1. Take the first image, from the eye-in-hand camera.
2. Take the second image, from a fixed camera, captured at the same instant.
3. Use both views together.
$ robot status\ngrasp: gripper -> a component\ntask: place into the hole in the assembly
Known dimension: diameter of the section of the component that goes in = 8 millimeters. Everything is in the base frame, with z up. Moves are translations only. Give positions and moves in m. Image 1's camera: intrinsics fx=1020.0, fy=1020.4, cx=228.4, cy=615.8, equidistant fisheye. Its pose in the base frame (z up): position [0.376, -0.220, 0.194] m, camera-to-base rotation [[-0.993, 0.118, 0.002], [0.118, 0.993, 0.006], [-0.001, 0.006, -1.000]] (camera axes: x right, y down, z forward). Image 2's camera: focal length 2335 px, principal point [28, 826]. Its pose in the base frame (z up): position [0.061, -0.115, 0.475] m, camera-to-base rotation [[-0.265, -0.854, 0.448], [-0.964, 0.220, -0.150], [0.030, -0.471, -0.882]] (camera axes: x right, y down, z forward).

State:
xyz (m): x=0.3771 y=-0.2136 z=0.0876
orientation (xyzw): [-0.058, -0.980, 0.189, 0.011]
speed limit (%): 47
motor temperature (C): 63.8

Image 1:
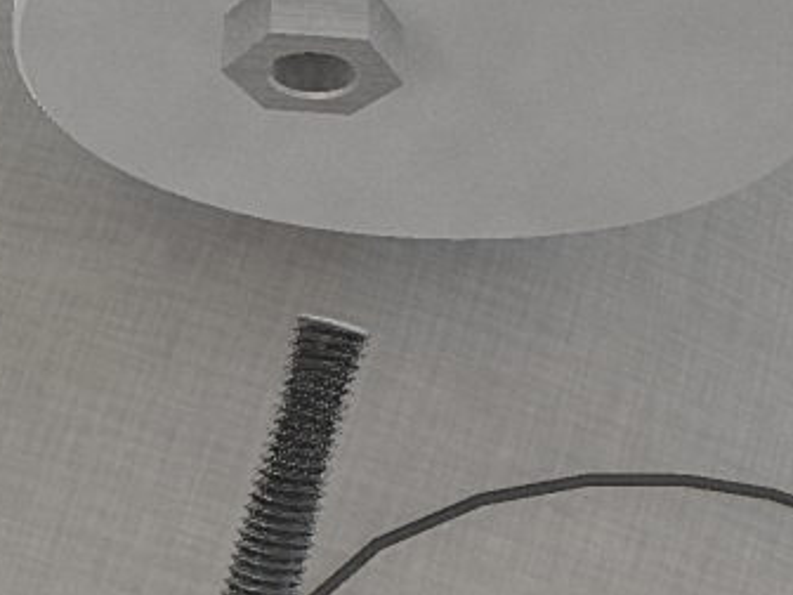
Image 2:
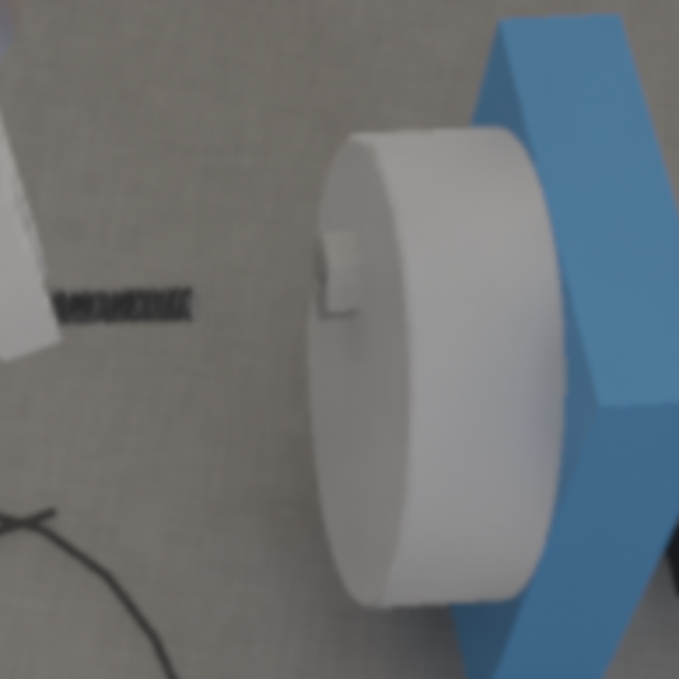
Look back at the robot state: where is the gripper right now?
x=0.3771 y=-0.2136 z=0.0876
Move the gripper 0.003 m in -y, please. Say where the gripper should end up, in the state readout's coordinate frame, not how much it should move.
x=0.3771 y=-0.2166 z=0.0876
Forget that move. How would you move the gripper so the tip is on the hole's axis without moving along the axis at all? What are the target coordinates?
x=0.3803 y=-0.2142 z=0.0904
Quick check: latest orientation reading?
[-0.058, -0.980, 0.189, 0.011]
